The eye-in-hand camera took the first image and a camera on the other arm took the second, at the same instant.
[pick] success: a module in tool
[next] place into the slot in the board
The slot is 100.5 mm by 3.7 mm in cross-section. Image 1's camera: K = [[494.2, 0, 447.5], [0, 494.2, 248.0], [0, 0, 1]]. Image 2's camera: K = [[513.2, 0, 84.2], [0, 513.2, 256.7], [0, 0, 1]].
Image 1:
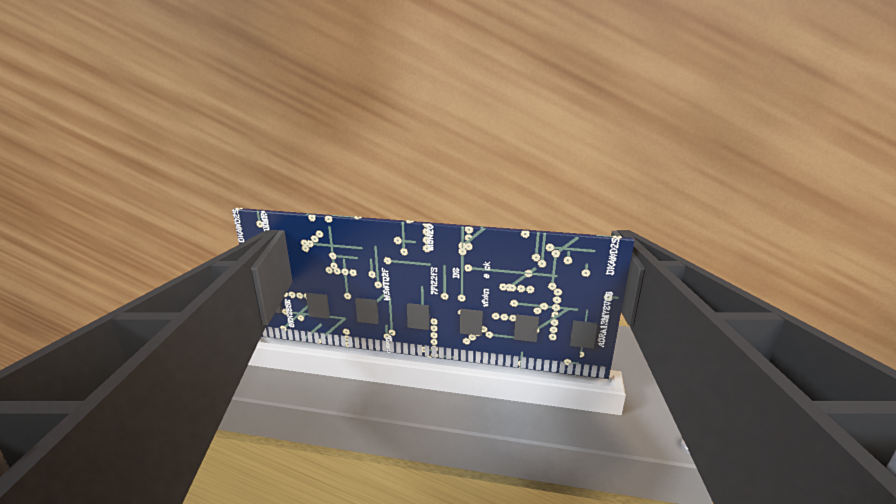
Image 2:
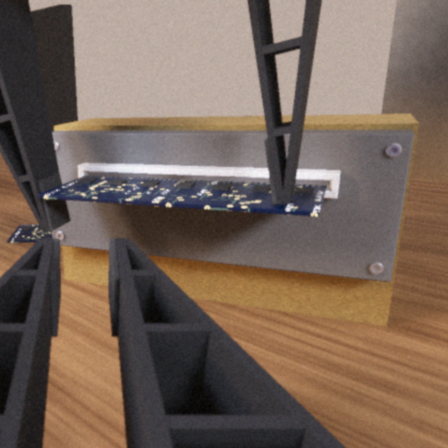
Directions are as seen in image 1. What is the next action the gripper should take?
It's lined up and straight, so guide it straight in.

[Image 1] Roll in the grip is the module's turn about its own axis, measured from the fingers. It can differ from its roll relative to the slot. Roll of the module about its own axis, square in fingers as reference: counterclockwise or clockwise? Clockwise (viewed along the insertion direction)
clockwise
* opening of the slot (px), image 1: [423, 356]
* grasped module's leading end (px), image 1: [423, 355]
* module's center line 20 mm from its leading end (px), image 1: [421, 292]
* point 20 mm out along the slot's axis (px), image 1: [421, 294]
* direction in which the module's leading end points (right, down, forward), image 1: [0.00, 0.90, 0.44]
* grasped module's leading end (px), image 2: [193, 181]
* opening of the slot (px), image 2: [193, 180]
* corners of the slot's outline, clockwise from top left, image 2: [84, 171], [328, 181], [327, 191], [84, 180]
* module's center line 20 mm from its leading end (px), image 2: [178, 192]
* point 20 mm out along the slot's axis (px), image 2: [178, 190]
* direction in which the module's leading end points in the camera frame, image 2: [0.45, -0.32, 0.83]
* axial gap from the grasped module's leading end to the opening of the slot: 0 mm
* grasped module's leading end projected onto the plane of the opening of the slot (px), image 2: [193, 181]
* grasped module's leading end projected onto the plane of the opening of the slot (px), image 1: [423, 356]
